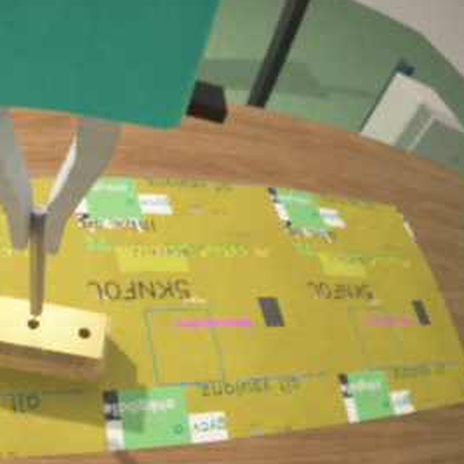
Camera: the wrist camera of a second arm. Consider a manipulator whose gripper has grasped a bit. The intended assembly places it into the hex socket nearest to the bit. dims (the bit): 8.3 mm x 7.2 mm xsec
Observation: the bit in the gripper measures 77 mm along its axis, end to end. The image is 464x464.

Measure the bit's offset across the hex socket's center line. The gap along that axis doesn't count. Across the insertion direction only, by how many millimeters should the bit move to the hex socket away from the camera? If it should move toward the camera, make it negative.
+2.9 mm
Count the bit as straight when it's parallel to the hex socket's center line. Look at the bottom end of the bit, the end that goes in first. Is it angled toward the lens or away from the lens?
toward
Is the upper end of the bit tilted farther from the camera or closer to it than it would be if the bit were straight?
farther
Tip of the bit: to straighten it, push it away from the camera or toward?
Away
